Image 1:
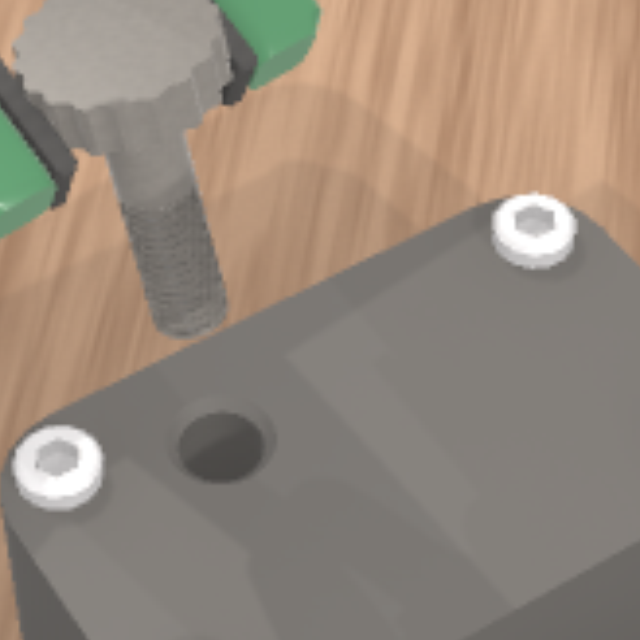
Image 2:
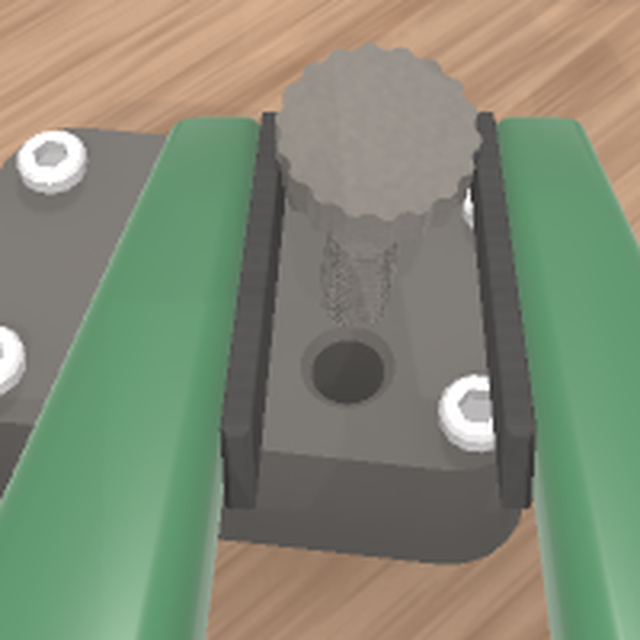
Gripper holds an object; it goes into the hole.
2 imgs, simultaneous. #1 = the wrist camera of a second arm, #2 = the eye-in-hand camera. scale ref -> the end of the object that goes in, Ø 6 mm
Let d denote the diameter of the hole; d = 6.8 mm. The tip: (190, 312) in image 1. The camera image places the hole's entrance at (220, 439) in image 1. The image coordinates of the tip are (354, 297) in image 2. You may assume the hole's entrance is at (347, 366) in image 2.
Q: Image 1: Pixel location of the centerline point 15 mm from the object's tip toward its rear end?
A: (151, 167)
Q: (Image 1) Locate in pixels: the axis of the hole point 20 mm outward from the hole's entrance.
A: (213, 272)
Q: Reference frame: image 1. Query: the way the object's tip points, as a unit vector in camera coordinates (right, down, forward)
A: [0.16, 0.71, 0.69]
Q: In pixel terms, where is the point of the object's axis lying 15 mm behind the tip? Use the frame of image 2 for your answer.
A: (366, 212)
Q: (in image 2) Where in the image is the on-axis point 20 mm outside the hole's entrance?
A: (344, 237)
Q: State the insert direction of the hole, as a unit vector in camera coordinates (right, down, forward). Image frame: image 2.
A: [0.00, 0.65, 0.76]
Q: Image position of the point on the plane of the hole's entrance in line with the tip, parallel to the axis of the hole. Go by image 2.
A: (356, 385)
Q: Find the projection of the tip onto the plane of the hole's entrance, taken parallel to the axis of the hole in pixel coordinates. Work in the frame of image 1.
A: (197, 428)
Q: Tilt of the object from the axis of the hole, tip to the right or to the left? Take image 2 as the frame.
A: Left
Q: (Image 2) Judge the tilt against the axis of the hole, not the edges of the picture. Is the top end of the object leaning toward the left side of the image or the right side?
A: Right side
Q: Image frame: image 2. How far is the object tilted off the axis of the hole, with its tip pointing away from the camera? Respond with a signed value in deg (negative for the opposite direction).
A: +8.5
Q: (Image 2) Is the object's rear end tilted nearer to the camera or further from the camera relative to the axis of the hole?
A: Nearer
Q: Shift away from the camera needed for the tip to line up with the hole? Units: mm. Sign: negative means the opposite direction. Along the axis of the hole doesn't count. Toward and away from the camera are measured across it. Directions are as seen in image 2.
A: +2.0
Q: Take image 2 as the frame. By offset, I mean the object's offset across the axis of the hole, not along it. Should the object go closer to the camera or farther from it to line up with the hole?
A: Farther
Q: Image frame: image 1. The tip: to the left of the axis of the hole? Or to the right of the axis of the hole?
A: Left
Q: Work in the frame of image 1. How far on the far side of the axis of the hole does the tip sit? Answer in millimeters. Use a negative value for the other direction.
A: +1.2
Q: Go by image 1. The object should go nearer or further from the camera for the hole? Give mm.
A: Nearer, 1.2 mm.
